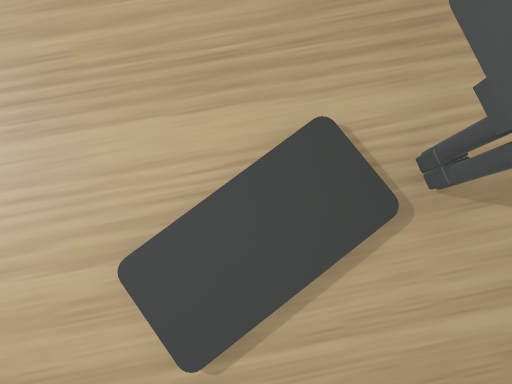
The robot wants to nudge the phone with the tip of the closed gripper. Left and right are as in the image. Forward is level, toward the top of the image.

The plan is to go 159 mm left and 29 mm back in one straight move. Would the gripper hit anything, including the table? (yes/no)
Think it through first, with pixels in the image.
Path of the gripper's tip: (434, 169) to (137, 222)
Height above the table: 4 mm to 4 mm
After 21 mm, a finger hits the phone at (391, 195).
Answer: yes
